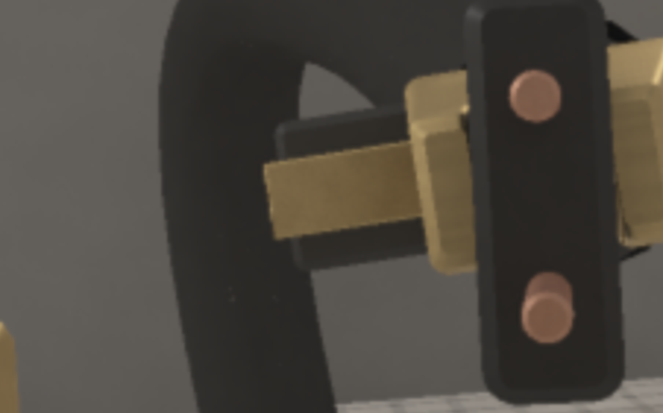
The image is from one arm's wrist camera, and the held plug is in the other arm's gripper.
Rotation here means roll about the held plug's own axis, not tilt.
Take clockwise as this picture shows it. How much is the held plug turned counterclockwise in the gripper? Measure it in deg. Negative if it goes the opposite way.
-6
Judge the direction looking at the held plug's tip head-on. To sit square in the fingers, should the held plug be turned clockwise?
no
